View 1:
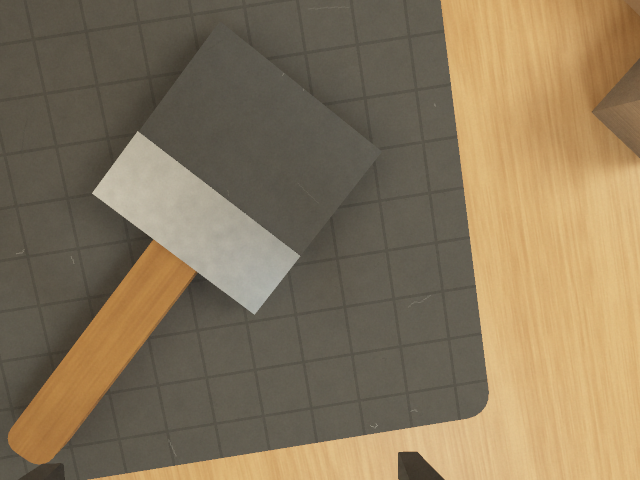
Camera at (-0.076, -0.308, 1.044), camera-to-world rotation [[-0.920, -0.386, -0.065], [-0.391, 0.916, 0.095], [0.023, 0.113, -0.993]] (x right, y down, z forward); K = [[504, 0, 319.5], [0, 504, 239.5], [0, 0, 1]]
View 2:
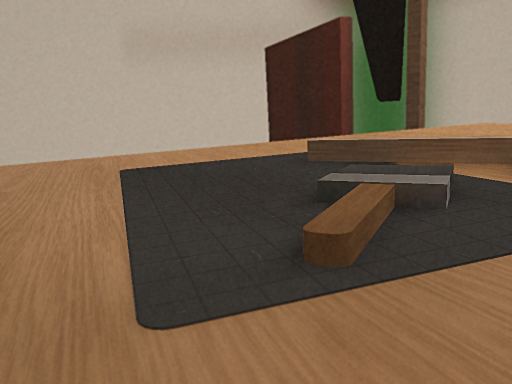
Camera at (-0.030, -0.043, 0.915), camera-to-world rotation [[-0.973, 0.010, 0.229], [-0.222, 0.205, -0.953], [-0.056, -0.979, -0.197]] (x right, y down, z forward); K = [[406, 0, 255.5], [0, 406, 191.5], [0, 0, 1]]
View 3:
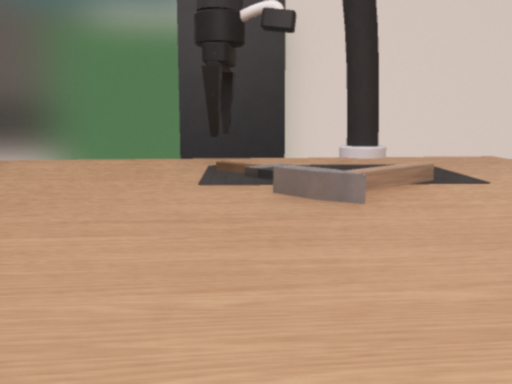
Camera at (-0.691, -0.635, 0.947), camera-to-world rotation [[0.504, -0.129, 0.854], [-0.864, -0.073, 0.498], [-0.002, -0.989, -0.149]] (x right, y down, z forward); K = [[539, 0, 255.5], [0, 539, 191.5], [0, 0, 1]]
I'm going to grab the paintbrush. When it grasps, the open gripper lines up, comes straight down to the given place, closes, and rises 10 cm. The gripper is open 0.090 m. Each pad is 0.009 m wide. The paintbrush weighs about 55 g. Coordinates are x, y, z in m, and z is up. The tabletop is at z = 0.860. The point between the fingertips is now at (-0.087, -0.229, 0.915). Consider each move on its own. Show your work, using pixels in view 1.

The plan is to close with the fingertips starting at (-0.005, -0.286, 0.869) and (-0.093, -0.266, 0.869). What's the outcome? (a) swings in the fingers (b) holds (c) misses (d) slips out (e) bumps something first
Open fingertips: (89, 160) and (304, 309)
Their height above the table: 0.009 m
Way in: clear.
The fingers overlap it by 0.004 m from their tips.
Width at the pads: 0.068 m
Once gripped, the pads press on it head-on.
Weight: about 55 g
Center of mass: (196, 230), 0.001 m horizontally from the middle of where it's gripped
The pads can hold that.
Answer: b

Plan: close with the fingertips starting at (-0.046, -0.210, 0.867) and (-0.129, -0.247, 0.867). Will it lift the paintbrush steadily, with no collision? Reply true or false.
Open fingertips: (128, 400) and (374, 392)
Their height above the table: 0.007 m
Way in: clear.
Between the pads: nothing. They close 0.009 m to the side of it.
Answer: false
